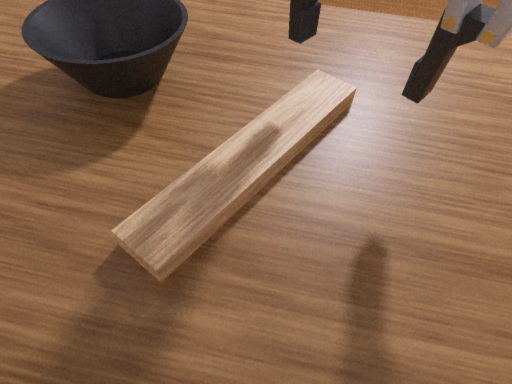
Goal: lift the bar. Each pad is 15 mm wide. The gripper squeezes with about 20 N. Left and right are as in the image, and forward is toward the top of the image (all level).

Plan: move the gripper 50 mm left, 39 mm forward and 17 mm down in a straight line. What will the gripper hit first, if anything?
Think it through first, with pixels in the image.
Path of the gripper's tip: (355, 62) to (258, 49)
Height above the table: 49 mm to 31 mm
Nothing is in the way.
Answer: Nothing
